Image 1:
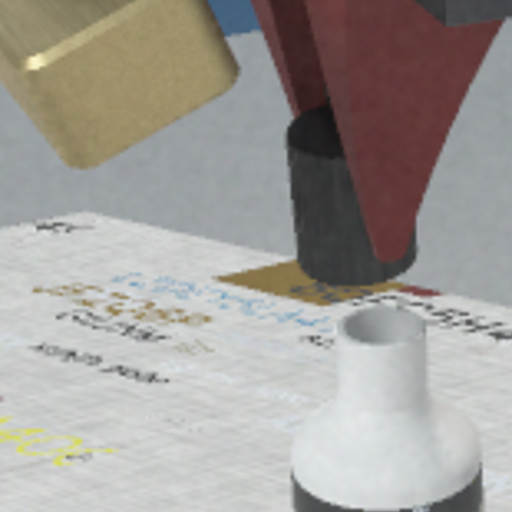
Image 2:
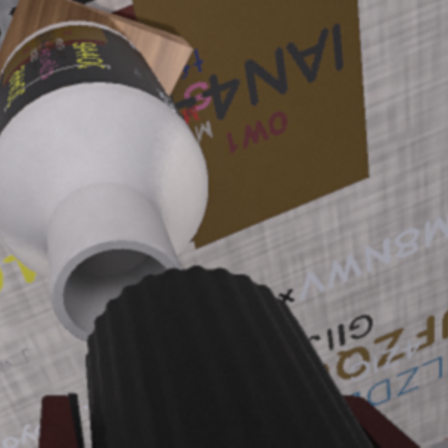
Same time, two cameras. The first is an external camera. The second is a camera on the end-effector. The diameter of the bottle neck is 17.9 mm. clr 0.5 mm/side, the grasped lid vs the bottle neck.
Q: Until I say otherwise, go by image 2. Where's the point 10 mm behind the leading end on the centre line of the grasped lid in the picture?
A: [216, 433]
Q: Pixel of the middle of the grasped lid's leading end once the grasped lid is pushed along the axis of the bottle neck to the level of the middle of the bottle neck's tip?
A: [167, 284]
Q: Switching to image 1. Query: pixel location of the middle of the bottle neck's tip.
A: [380, 326]
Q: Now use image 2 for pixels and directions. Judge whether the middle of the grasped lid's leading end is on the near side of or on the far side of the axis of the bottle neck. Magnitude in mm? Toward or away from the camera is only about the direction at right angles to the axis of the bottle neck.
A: 0.0 mm
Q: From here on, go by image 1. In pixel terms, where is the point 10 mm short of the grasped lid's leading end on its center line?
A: [353, 212]
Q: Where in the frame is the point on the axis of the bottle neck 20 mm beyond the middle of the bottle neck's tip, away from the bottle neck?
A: [376, 234]
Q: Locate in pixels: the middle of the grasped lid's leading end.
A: [357, 256]
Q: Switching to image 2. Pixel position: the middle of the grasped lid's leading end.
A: [193, 359]
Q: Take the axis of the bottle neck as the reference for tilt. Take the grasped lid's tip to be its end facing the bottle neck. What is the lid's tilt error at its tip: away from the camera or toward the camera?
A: The tip is off by 3.9° away from the camera.
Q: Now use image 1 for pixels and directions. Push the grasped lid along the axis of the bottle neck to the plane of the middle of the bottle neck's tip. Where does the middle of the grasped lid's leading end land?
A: [360, 314]
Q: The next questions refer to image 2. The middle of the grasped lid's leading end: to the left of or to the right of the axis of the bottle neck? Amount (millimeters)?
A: 6.5 mm right
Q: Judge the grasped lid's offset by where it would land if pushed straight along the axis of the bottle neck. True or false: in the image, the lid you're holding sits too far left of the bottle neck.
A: False
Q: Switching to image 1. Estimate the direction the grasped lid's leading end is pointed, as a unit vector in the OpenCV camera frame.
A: [0.09, 0.85, 0.52]
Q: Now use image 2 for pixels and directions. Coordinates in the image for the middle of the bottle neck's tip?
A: [118, 296]
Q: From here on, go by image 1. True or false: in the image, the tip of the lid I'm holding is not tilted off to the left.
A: True
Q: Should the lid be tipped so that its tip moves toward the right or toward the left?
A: Its tip should move toward the left.
